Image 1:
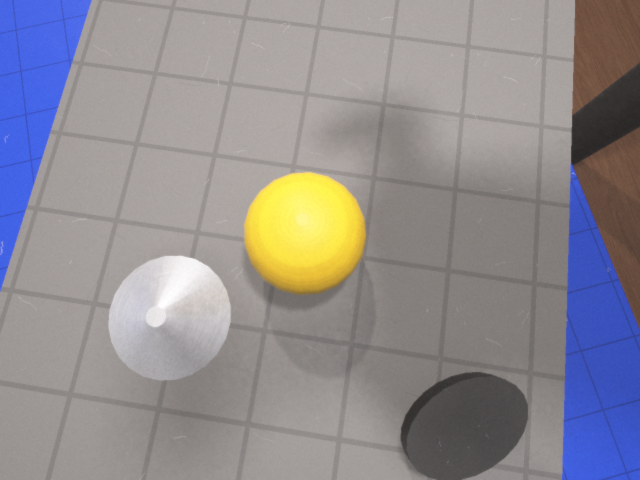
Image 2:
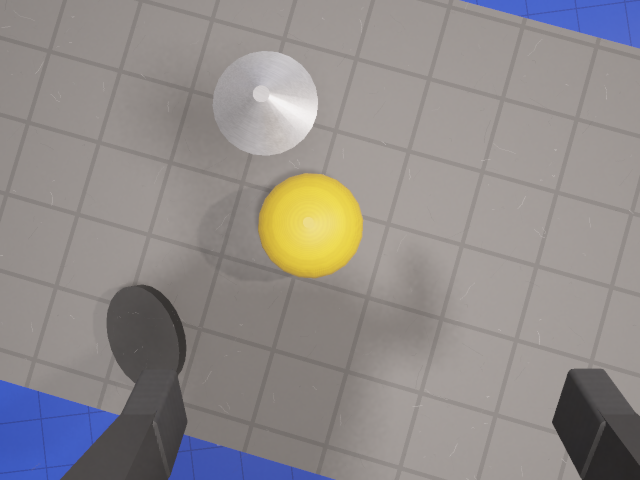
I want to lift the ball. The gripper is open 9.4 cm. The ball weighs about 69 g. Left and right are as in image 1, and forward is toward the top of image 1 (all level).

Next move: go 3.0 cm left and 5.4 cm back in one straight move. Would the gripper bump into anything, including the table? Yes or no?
No
